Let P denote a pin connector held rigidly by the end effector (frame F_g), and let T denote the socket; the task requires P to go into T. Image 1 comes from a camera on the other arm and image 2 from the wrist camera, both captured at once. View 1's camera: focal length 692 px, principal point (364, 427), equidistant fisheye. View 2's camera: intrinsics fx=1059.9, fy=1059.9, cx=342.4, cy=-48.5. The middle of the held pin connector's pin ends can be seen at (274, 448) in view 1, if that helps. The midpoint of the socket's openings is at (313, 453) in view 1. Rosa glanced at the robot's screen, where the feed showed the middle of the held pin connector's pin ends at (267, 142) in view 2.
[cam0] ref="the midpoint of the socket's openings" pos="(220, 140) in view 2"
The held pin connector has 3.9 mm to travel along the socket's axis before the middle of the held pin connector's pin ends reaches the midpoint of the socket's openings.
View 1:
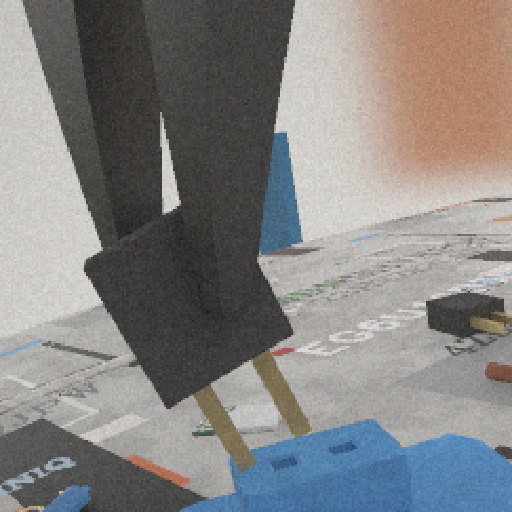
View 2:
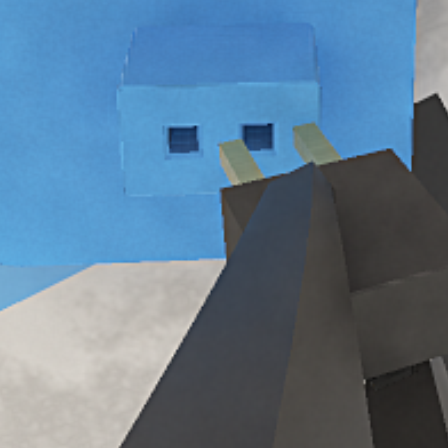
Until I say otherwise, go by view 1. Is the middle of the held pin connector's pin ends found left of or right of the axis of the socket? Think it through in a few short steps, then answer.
Leading end at (274, 448), socket at (313, 453)
Gap along the axis ≈ 3.9 mm
Pushed straight in, it lands at (278, 466)
Its miss has a component of 37.3 px left
Scale that way ≈ 5.22 px/mm
Offset = 37.3 / 5.22 = 7.1 mm
Answer: Left
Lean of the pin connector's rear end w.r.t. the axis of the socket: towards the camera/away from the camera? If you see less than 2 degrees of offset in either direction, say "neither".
Towards
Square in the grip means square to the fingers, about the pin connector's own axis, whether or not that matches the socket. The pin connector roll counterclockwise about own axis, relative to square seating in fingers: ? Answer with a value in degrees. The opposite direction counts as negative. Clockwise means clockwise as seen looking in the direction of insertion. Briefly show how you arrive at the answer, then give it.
Across its leading end, its midline runs from (238, 469) to (309, 426)
Square in the fingers, that would run from (247, 474) to (300, 422)
So it's rolled about 28° clockwise
Answer: -28
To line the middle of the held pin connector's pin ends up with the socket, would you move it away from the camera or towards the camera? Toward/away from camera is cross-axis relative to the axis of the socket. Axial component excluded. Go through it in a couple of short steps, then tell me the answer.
View 1: leading end at (274, 448), socket at (313, 453)
View 2: leading end at (267, 142), socket at (220, 140)
Let g be the gap along the axis, d the offset away from view 1's camera, and s the offset to the right in view 1
s ≈ -7.1 mm
In view 1 it looks 2.3 mm out along the axis: 0.91 g + 0.41 d + 0.01 s = 2.3
In view 2 it looks -0.1 mm out along the axis: 0.5 g + 0.86 d - 0.05 s = -0.1
Solving: g = 3.9 mm, d = -2.8 mm
Answer: Away
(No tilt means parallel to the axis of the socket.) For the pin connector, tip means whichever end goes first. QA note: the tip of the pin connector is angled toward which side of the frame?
Right
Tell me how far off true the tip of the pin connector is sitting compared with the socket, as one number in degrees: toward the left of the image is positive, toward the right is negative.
-17°
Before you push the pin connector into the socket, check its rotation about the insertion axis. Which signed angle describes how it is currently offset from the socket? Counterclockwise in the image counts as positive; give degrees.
+2°
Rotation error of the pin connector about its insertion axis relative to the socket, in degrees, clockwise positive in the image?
-2
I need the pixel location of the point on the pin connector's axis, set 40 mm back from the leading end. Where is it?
(167, 260)
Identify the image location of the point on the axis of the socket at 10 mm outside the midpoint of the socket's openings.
(305, 405)
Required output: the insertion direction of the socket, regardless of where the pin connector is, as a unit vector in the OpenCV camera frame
[0.13, 0.91, 0.39]
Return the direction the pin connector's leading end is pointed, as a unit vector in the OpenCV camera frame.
[0.40, 0.79, 0.46]
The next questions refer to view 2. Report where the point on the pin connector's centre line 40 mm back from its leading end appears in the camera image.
(366, 295)
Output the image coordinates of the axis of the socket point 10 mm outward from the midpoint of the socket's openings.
(218, 174)
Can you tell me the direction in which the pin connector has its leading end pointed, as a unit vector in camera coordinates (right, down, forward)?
[-0.36, -0.31, 0.88]
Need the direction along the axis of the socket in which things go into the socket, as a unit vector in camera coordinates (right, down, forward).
[-0.07, -0.34, 0.94]
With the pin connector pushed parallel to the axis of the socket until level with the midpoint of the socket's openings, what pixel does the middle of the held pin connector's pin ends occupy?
(267, 130)
